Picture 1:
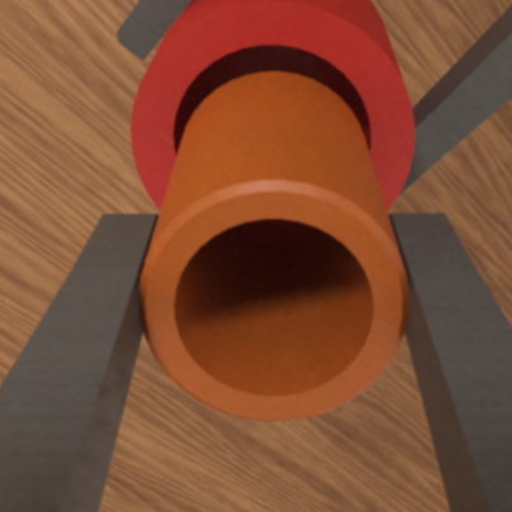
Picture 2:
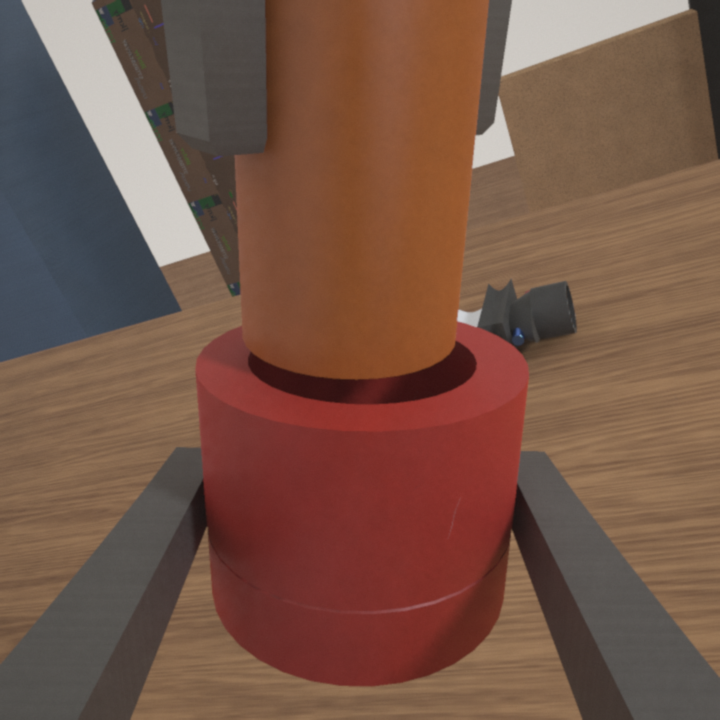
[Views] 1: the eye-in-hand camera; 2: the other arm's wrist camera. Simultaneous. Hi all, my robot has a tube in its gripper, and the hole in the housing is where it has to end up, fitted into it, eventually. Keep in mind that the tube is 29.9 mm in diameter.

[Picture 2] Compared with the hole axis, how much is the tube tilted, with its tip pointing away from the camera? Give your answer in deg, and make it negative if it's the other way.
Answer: 4
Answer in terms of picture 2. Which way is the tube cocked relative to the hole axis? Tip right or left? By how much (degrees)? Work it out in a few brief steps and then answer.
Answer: Tip at (349, 331)
30 mm back along its center line: (355, 106)
If it were straight, that would be at (351, 105)
The difference has a component of 3.8 px right
At about 8.05 px/mm, that's 3.8 / 8.05 = 0.5 mm
Its rear end leans asin(0.5 / 30) = 1° that way, so its tip points left
Answer: left, 1°
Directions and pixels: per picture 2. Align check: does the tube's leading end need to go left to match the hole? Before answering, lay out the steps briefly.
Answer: Tip at (349, 331), hole at (362, 356)
Gap along the axis ≈ 3.0 mm
Pushed straight in, it lands at (349, 351)
Its miss has a component of 13.3 px left
Scale that way ≈ 7.06 px/mm
Offset = 13.3 / 7.06 = 1.9 mm
Answer: no
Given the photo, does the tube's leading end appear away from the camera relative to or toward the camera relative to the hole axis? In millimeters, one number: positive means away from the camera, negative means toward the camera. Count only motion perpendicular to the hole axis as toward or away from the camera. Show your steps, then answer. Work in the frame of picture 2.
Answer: Picture 2: tip at (349, 331), hole at (362, 356)
Picture 1: tip at (273, 162), hole at (271, 139)
Let g be the gap along the axis, d the offset away from picture 2's camera, and s the offset to the right in picture 2
s ≈ -1.9 mm
In picture 2 it looks 3.5 mm out along the axis: 0.93 g + 0.36 d = 3.5
In picture 1 it looks 3.6 mm out along the axis: 0.39 g + 0.76 d - 0.52 s = 3.6
Solving: g = 3.0 mm, d = 1.9 mm
Answer: 1.9
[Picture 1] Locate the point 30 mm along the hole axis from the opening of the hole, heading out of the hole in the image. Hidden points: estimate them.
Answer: (264, 230)
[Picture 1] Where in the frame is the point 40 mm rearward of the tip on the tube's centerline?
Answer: (273, 286)
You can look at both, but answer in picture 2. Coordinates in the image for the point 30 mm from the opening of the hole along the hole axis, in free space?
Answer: (366, 132)
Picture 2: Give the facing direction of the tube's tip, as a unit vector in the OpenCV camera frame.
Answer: [-0.03, 0.90, 0.43]
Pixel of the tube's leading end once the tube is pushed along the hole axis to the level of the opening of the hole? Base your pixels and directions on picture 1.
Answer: (273, 154)
